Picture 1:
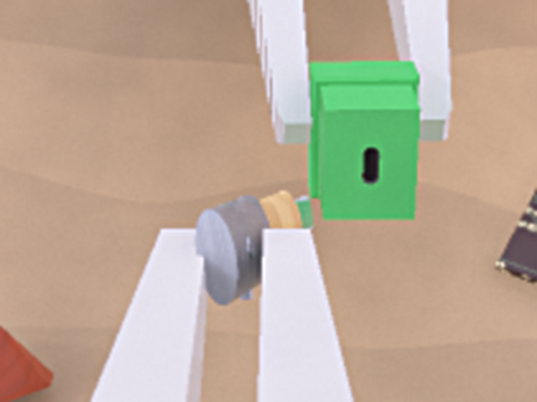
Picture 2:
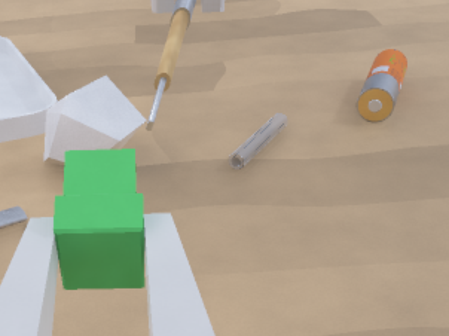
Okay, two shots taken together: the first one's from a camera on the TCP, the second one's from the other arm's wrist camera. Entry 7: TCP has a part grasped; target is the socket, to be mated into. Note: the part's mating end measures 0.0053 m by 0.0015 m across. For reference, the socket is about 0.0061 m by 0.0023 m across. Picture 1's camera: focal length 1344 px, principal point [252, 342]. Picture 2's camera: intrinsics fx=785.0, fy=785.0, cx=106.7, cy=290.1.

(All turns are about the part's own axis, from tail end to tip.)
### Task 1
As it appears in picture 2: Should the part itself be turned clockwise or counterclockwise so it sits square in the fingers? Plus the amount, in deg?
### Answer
10° counterclockwise

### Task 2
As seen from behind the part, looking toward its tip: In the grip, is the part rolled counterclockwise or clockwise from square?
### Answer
counterclockwise

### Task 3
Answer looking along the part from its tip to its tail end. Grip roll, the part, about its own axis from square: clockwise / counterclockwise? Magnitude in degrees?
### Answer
10° clockwise
